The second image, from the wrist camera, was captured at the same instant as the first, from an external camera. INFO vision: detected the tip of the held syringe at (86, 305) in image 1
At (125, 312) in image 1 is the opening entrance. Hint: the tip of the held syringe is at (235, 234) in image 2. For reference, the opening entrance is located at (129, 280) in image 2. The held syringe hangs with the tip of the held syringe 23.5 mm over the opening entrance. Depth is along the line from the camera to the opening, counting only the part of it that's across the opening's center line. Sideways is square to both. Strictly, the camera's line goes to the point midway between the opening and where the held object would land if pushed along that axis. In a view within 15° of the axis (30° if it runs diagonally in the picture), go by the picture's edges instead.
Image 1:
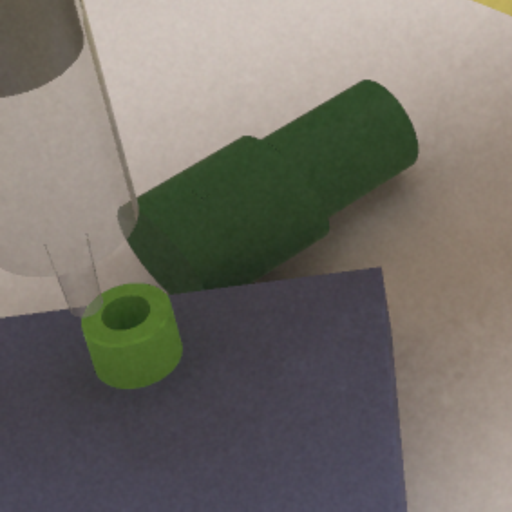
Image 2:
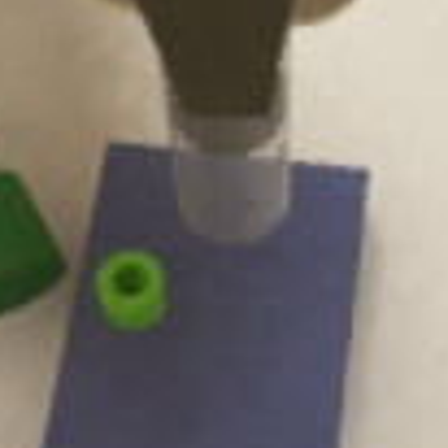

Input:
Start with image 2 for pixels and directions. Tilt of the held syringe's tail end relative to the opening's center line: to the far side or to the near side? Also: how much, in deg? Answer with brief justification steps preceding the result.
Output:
If it were straight, the held syringe would be seen about 28° from end-on
It's seen about 28° from end-on
Its tail end leans 28 - 28 = 0°
=> 0°
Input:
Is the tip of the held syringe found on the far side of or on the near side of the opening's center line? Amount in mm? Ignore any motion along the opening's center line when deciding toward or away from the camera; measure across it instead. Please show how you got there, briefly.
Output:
Image 2: lower end at (235, 234), opening at (129, 280)
Image 1: lower end at (86, 305), opening at (125, 312)
Let g be the gap along the axis, d the offset away from image 2's camera, and s the offset to the right in image 2
s ≈ 21.4 mm
In image 2 it looks 3.9 mm out along the axis: 0.45 g + 0.89 d - 0.08 s = 3.9
In image 1 it looks 2.4 mm out along the axis: 0.73 g + 0.03 d - 0.68 s = 2.4
Solving: g = 23.5 mm, d = -5.6 mm
=> 5.6 mm to the near side
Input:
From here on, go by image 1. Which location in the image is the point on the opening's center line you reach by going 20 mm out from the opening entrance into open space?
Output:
(97, 213)
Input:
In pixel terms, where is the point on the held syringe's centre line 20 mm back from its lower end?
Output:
(51, 191)
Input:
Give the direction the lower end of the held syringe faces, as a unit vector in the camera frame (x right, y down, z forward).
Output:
[0.04, 0.79, 0.62]
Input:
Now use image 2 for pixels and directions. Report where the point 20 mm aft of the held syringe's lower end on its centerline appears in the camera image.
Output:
(232, 179)
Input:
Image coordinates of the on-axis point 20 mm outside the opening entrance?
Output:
(119, 233)
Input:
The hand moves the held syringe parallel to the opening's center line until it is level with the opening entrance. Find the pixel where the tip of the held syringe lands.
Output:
(239, 289)
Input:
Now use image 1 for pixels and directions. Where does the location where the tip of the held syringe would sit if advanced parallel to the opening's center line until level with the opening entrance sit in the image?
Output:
(123, 425)
